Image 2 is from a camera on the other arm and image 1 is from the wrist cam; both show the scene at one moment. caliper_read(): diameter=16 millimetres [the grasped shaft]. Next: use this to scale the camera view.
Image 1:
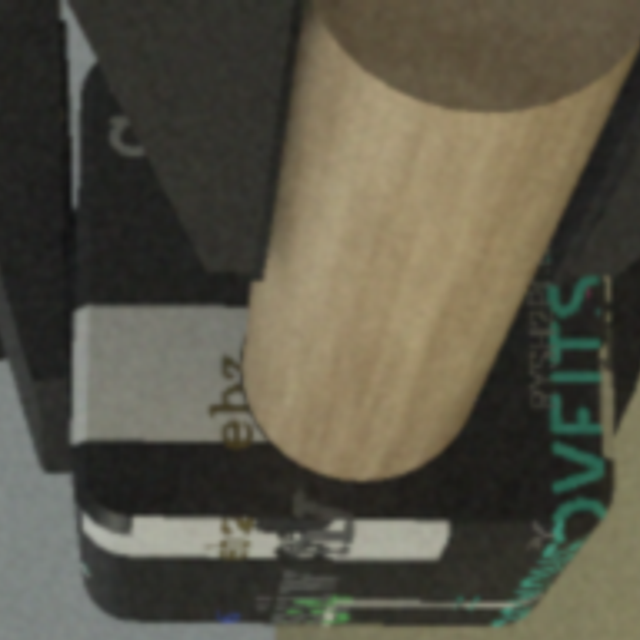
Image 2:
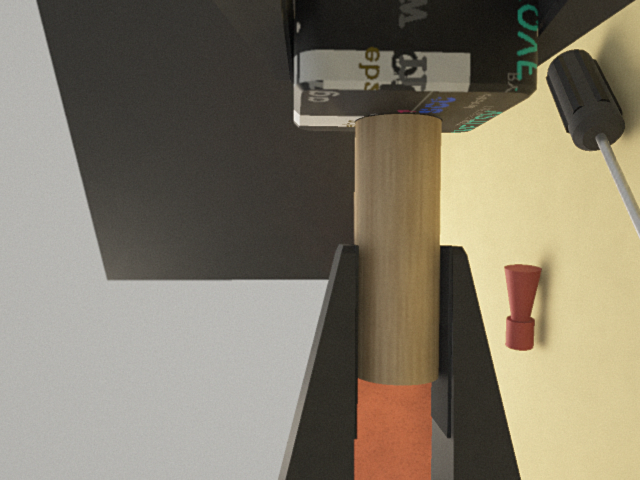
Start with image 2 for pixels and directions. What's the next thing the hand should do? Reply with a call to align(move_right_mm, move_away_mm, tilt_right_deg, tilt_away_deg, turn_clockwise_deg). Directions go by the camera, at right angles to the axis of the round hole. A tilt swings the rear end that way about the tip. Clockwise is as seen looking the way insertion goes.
align(0.0, 0.0, 0, 0, 0)
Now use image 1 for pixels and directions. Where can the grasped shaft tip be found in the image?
(359, 367)
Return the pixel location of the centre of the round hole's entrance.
(359, 368)
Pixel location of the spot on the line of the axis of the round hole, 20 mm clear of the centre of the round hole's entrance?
(399, 233)
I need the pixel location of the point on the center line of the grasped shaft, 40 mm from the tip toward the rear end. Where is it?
(456, 37)
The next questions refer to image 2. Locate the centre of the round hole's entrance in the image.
(398, 122)
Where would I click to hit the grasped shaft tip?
(398, 122)
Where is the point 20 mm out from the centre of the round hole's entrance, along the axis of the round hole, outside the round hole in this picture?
(396, 228)
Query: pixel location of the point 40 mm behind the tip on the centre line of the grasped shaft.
(395, 335)
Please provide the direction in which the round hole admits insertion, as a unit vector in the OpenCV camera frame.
[0.01, -1.00, -0.01]
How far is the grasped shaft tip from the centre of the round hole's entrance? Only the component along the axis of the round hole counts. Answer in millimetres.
0.2 mm
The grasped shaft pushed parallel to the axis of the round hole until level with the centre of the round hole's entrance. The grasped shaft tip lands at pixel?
(398, 122)
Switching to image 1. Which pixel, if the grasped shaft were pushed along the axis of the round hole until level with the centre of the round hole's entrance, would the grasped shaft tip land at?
(359, 368)
